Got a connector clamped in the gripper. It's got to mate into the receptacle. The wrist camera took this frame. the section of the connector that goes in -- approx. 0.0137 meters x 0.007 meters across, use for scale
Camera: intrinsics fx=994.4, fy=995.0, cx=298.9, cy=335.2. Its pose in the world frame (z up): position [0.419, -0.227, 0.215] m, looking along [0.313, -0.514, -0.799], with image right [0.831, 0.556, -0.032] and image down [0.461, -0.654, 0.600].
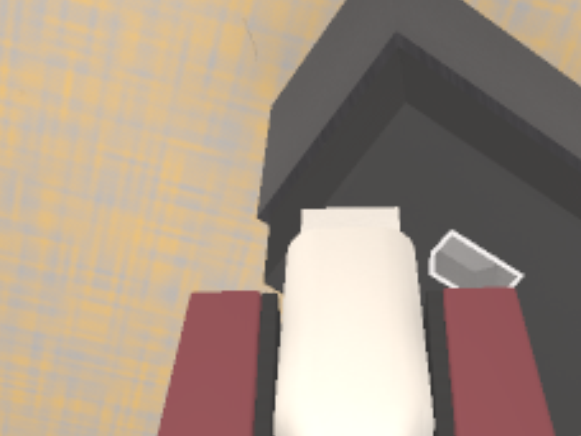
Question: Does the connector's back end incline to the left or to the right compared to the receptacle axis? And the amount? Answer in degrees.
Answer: 0°
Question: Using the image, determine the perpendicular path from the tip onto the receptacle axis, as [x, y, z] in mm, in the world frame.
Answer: [26.5, -2.3, 0.0]
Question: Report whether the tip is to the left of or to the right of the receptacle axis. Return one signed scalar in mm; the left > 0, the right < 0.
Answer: +18
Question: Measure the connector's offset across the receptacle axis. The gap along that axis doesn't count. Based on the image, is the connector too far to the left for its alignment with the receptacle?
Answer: Yes
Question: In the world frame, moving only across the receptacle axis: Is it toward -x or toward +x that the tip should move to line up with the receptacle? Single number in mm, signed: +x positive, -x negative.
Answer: +27
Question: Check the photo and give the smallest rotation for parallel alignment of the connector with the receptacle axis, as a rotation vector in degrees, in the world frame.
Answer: [0, 0, 0]
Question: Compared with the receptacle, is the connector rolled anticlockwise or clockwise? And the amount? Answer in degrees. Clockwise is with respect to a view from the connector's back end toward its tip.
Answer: 36° anticlockwise
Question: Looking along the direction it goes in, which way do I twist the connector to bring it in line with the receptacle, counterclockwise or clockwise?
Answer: Twist it 36° clockwise.
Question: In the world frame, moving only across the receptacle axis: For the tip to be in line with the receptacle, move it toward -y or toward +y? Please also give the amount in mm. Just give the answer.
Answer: 2 mm -y
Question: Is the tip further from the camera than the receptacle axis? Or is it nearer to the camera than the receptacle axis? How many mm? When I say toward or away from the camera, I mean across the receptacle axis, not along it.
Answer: 20 mm nearer
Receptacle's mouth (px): [470, 271]
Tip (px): [350, 228]
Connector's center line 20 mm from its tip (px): [351, 307]
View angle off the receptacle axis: 34°
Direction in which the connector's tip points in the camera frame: [0.03, -0.60, 0.80]
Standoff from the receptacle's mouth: 15 mm
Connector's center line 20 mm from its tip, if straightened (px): [351, 307]
